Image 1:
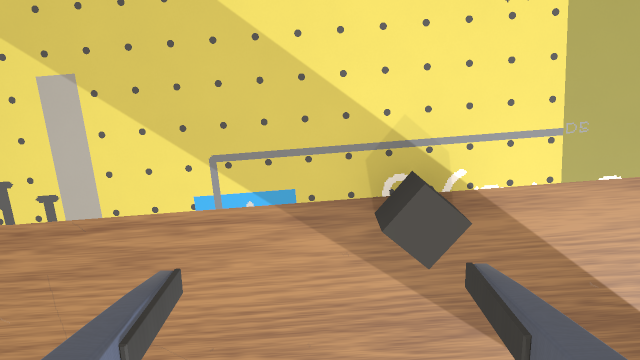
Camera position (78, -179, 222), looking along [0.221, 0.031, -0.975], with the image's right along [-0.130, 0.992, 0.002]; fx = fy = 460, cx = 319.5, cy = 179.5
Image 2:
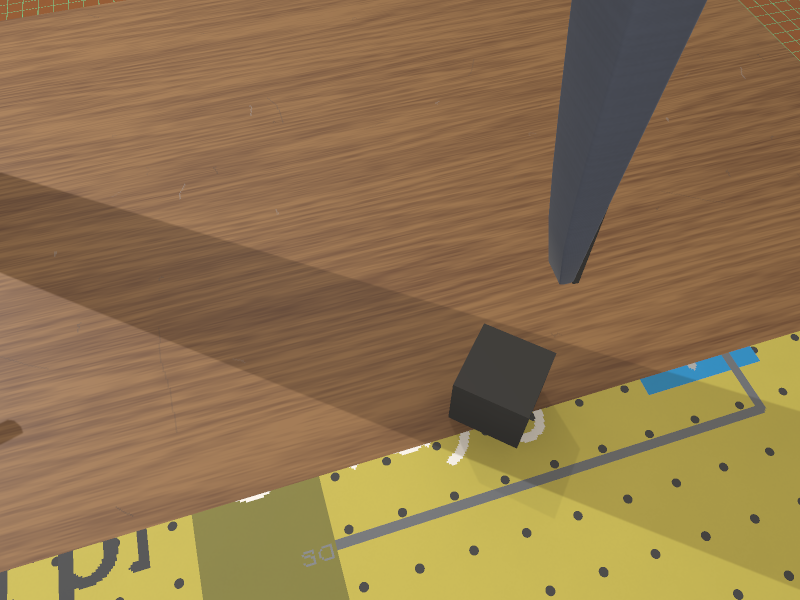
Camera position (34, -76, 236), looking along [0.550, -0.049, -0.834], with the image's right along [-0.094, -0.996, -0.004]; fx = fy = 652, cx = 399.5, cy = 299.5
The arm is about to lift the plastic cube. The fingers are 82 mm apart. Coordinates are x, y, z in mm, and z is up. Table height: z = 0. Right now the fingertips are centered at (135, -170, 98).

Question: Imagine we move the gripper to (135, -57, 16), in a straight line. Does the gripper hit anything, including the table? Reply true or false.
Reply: true

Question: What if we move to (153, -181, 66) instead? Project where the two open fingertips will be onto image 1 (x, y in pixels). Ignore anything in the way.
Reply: (177, 282) and (400, 277)
